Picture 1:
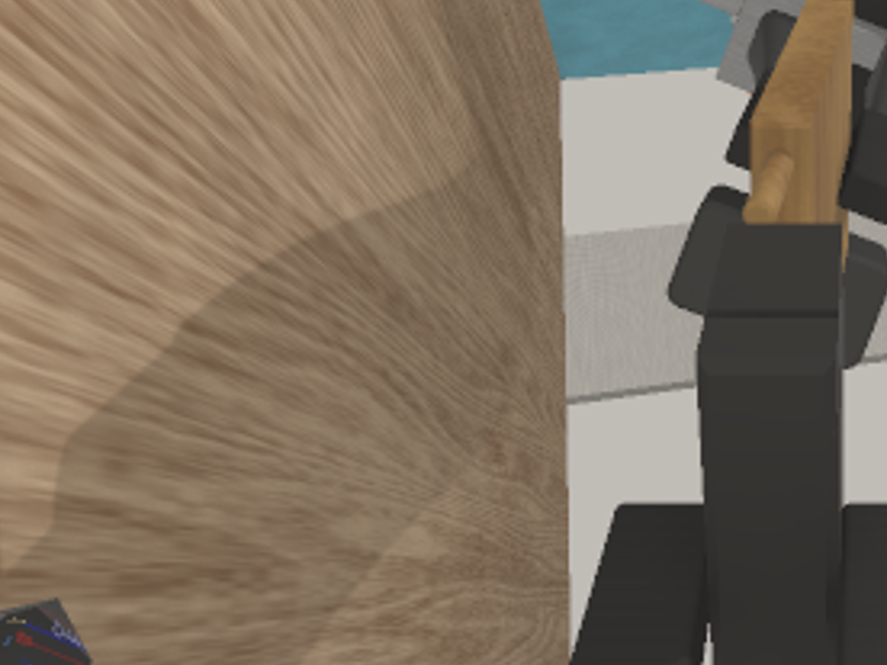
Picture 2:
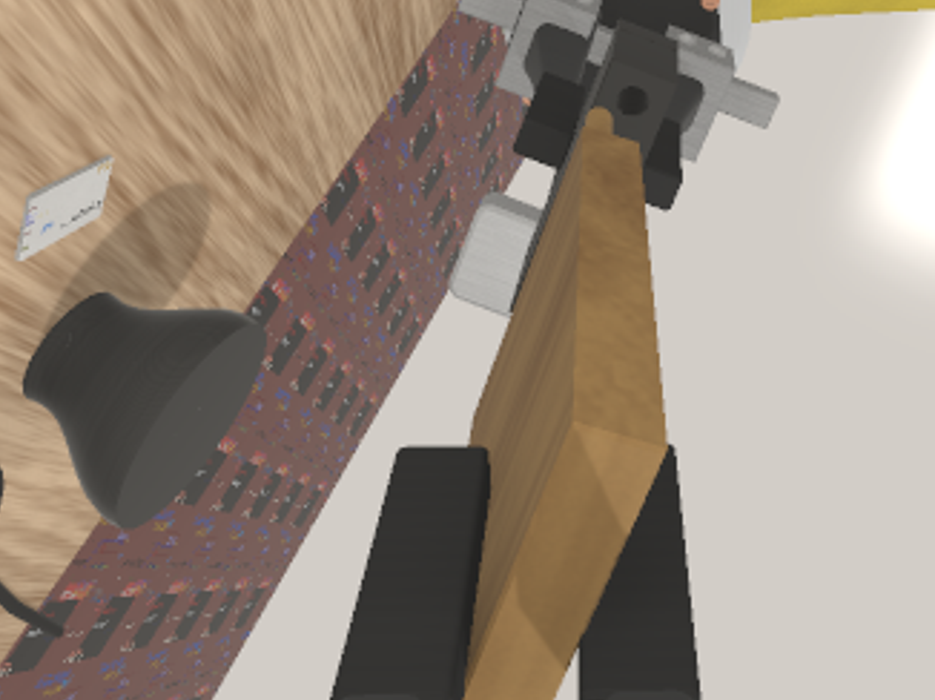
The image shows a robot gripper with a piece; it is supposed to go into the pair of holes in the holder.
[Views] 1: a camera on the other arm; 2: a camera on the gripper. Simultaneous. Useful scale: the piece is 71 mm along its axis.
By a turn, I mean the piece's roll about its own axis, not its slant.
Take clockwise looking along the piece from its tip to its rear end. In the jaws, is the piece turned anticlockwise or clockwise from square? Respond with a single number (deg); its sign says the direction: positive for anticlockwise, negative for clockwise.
+20
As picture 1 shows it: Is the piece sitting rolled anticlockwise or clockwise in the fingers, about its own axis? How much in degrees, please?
anticlockwise, 20 degrees
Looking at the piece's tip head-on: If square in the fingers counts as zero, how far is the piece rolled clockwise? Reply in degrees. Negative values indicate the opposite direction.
-20
